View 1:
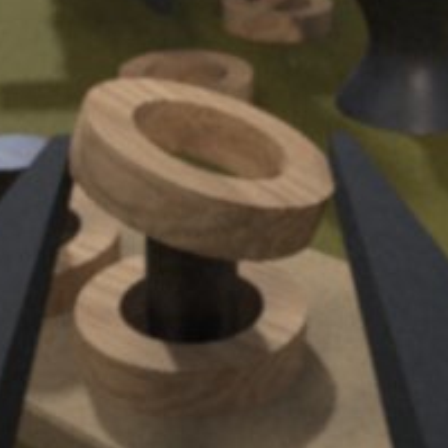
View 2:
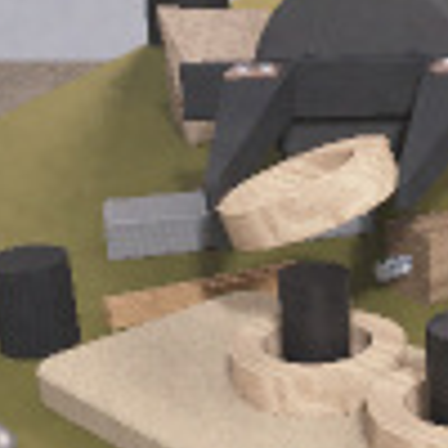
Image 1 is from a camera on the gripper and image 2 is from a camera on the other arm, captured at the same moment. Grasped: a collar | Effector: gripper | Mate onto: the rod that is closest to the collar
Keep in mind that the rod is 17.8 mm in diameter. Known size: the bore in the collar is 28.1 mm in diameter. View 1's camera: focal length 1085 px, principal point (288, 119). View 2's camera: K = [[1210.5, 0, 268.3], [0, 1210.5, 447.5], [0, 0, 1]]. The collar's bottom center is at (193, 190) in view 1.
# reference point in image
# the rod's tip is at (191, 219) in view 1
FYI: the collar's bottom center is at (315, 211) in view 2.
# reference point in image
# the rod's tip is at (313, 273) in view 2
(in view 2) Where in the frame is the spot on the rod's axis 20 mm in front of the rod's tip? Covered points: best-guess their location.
(309, 193)
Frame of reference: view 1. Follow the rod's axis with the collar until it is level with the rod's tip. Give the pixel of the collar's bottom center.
(194, 250)
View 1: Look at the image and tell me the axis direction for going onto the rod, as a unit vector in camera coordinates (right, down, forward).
[-0.03, 0.93, 0.38]
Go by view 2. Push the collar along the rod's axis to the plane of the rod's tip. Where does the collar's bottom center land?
(317, 256)
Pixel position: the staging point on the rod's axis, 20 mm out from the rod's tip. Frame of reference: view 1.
(190, 119)
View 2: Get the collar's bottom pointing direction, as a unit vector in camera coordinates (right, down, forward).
[0.37, 0.85, 0.39]
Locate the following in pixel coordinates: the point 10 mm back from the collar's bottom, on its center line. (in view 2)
(301, 174)
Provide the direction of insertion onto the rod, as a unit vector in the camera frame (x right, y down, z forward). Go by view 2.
[0.06, 0.88, 0.47]
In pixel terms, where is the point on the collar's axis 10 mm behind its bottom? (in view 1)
(212, 139)
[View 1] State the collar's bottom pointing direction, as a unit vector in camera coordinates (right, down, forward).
[-0.34, 0.88, 0.33]
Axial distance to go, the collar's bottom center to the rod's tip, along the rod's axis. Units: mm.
11.8 mm
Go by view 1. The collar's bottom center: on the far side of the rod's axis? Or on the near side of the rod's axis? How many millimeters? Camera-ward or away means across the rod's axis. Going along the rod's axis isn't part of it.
12.0 mm to the near side
